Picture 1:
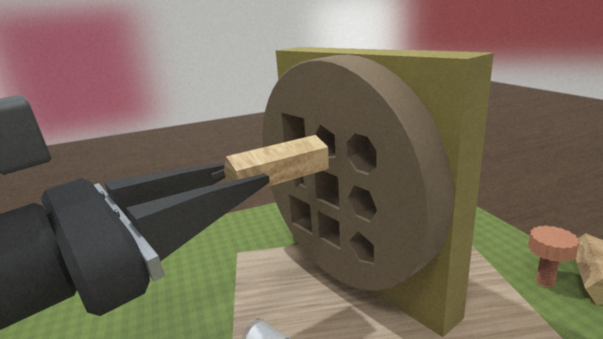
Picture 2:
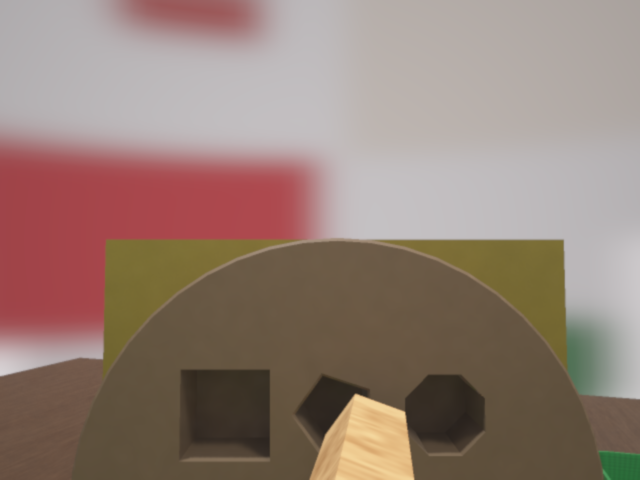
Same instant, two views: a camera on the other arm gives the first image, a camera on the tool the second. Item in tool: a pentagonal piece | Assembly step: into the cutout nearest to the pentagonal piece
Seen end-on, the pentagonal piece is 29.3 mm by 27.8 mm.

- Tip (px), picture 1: (319, 153)
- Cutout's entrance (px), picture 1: (324, 142)
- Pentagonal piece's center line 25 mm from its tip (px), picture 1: (292, 161)
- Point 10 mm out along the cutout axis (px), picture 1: (315, 145)
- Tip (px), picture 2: (369, 436)
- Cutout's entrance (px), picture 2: (335, 415)
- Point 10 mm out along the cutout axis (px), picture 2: (335, 423)
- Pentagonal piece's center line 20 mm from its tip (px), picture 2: (367, 459)
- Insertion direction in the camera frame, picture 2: [0.00, 0.05, 1.00]
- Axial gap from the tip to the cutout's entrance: 15.4 mm
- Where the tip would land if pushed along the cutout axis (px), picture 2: (365, 422)
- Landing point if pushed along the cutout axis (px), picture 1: (333, 148)

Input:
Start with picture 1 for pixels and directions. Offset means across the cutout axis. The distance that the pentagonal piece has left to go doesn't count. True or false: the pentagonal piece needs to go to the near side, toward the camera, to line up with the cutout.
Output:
False

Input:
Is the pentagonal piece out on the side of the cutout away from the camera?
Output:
No

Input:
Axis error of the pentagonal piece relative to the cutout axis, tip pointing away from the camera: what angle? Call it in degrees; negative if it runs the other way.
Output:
-7

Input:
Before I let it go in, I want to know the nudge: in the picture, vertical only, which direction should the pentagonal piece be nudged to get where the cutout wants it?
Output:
Up

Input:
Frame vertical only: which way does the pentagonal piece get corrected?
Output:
Toward the top

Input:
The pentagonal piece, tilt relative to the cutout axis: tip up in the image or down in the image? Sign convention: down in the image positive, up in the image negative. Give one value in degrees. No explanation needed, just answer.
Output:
4

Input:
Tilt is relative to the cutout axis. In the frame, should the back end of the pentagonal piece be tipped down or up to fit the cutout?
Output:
down
